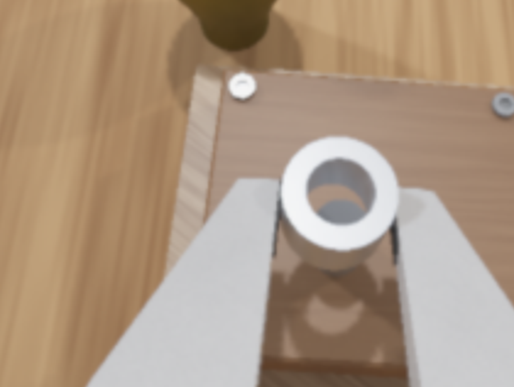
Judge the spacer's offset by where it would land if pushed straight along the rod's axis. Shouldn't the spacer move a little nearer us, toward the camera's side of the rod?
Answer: No

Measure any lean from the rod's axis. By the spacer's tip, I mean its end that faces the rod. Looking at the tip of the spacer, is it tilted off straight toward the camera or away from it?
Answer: Toward

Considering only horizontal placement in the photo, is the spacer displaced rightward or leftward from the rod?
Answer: It's displaced leftward.
